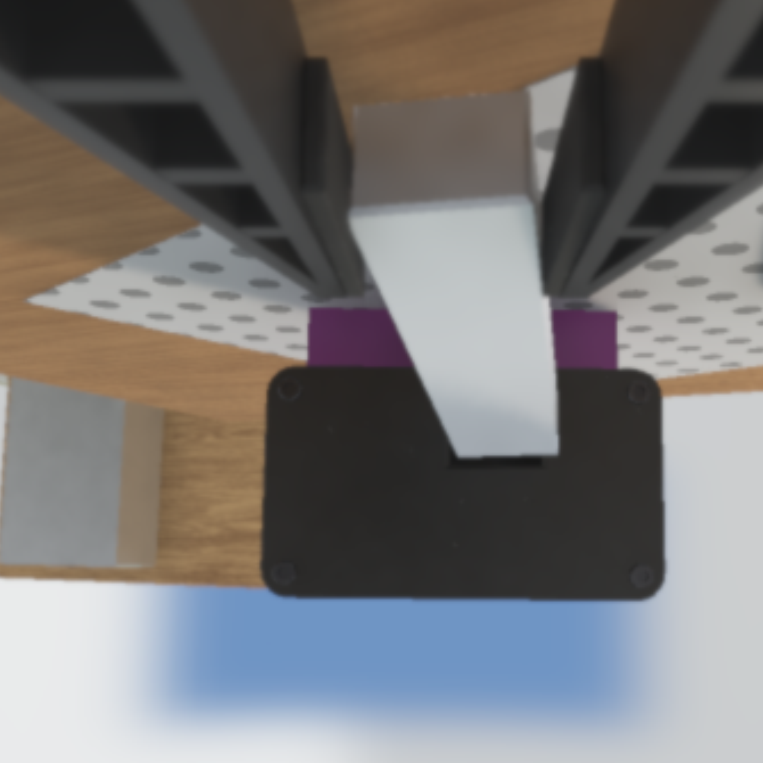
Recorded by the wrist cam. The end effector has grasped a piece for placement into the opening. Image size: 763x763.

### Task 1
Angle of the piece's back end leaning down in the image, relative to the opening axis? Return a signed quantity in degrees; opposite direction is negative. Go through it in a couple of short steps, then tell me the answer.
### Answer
Tip at (507, 421)
50 mm back along its center line: (478, 306)
If it were straight, that would be at (530, 373)
The difference has a component of 69.6 px up in the image
At about 6.78 px/mm, that's 69.6 / 6.78 = 10.3 mm
Its back end leans asin(10.3 / 50) = 12° that way, so its tip points down in the image
So: -12

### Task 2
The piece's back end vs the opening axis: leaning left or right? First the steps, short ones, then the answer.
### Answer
Tip at (507, 421)
50 mm back along its center line: (478, 306)
If it were straight, that would be at (530, 373)
The difference has a component of 50.6 px left
At about 6.92 px/mm, that's 50.6 / 6.92 = 7.3 mm
Its back end leans asin(7.3 / 50) = 8° that way, so its tip points right
So: Left

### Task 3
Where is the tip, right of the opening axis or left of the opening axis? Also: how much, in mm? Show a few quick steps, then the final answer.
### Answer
Tip at (507, 421), opening at (496, 430)
Gap along the axis ≈ 13.9 mm
Pushed straight in, it lands at (503, 430)
Its miss has a component of 7.5 px right
Scale that way ≈ 4.6 px/mm
Offset = 7.5 / 4.6 = 1.6 mm
So: Right, 1.6 mm

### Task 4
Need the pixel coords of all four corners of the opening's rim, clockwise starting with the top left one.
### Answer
(450, 395), (542, 396), (542, 465), (449, 464)

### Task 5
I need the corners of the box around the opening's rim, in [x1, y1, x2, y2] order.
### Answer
[449, 395, 542, 465]

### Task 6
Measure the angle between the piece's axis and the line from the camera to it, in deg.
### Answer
20°

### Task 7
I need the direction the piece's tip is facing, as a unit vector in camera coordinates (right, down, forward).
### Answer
[0.15, 0.32, 0.94]
